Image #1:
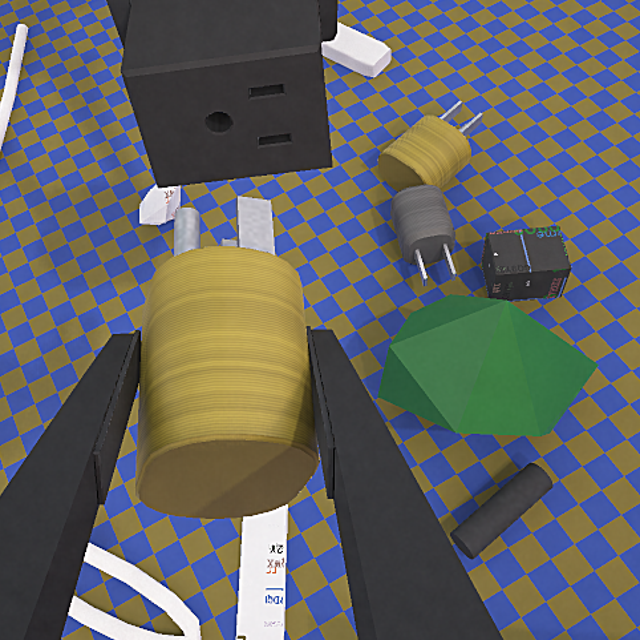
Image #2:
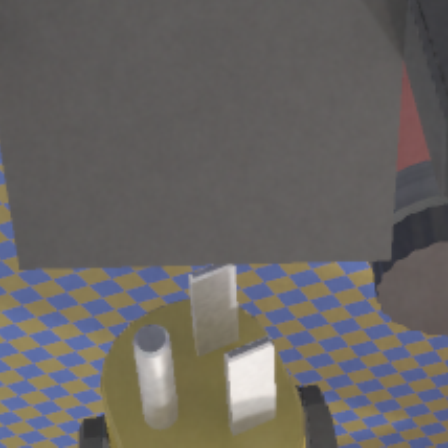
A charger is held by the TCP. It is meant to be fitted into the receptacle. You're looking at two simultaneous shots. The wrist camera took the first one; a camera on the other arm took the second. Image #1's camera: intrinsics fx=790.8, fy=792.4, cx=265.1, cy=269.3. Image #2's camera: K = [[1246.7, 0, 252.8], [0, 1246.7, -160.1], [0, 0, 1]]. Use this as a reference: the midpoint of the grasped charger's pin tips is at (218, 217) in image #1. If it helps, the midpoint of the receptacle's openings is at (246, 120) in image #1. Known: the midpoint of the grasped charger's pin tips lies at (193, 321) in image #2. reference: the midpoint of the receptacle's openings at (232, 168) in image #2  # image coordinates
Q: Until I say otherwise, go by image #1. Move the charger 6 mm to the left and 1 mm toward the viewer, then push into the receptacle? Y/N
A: No. That move goes the wrong way. Tilt the charger's back end 6° toward the viewer, pivoting on its tip. Twist it 22° anticlockwise, as seen from its back end. Move the charger 6 mm to the right and 1 mm toward the viewer. Then slide it straight in.

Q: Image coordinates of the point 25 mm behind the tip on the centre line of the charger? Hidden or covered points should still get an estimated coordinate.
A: (221, 331)

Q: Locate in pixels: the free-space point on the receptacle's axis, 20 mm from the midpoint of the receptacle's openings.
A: (247, 184)

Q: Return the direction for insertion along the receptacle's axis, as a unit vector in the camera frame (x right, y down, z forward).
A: [-0.03, -0.74, 0.67]

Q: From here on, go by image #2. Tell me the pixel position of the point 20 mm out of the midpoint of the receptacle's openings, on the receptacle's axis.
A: (235, 281)

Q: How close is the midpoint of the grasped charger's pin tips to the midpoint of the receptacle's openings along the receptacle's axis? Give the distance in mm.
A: 28 mm

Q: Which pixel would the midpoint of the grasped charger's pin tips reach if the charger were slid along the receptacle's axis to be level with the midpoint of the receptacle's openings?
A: (184, 167)

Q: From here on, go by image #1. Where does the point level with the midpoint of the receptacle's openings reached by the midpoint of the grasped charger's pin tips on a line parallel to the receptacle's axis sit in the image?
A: (219, 124)
